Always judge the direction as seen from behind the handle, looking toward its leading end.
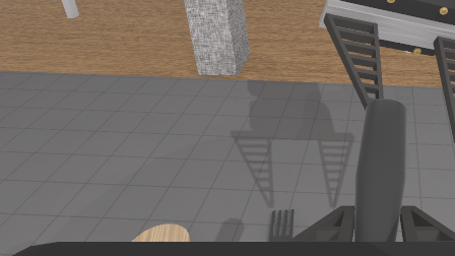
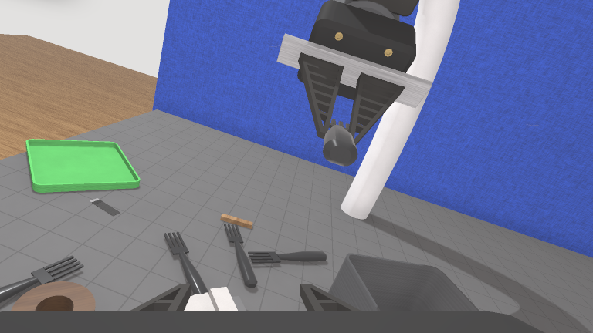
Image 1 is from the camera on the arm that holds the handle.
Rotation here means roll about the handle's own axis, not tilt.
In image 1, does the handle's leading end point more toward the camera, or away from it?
Away
